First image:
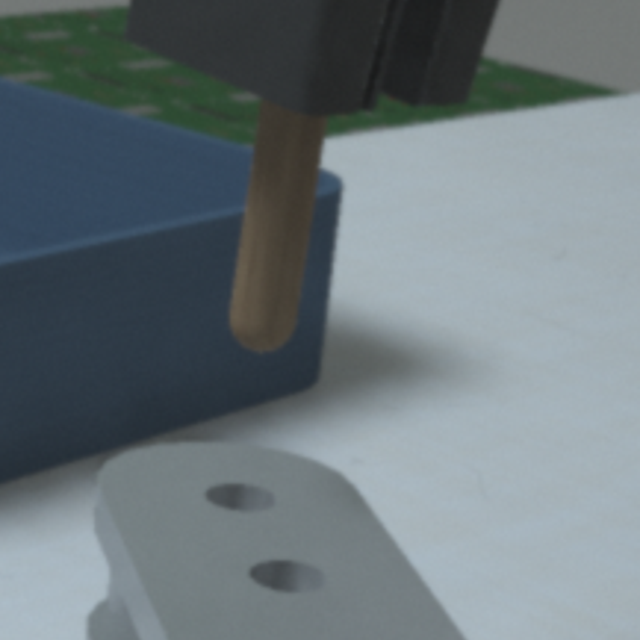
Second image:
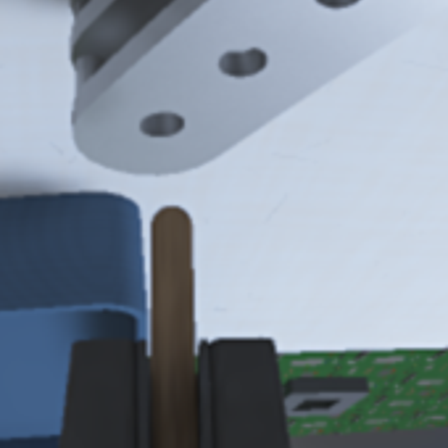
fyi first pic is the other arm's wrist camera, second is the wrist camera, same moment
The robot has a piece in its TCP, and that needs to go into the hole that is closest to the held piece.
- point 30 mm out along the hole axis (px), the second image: [178, 312]
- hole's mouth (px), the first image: [241, 497]
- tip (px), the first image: [258, 349]
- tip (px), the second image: [171, 207]
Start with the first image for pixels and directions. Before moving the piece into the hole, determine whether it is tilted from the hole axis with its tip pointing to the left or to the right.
left
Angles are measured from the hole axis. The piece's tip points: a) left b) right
a
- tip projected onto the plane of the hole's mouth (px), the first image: [242, 498]
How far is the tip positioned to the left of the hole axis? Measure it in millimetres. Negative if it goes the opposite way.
-0.1
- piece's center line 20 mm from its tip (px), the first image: [292, 122]
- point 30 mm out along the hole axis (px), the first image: [275, 174]
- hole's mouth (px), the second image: [162, 124]
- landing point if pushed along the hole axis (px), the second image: [163, 123]
